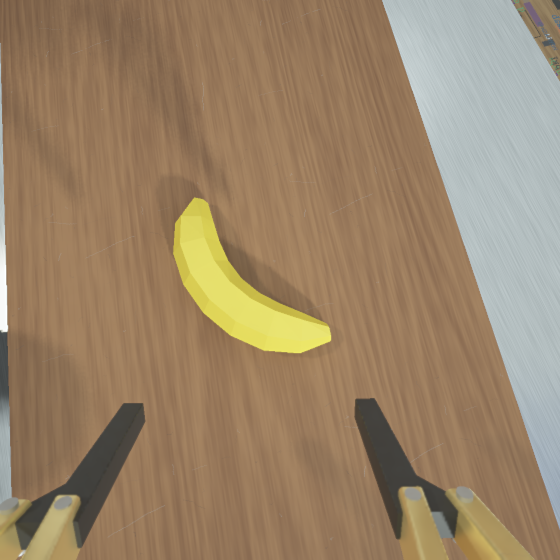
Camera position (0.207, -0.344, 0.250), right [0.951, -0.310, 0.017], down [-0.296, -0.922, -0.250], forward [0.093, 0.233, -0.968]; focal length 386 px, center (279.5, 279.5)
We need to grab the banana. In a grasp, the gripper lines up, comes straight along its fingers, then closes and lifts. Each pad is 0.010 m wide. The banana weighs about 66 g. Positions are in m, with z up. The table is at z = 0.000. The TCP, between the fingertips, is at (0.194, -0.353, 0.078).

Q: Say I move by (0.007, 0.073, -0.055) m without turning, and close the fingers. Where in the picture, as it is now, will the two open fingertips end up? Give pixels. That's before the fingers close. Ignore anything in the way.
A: (157, 281) and (303, 279)

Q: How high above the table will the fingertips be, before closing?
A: 0.023 m

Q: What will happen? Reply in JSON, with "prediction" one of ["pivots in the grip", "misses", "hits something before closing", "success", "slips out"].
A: {"prediction": "slips out"}
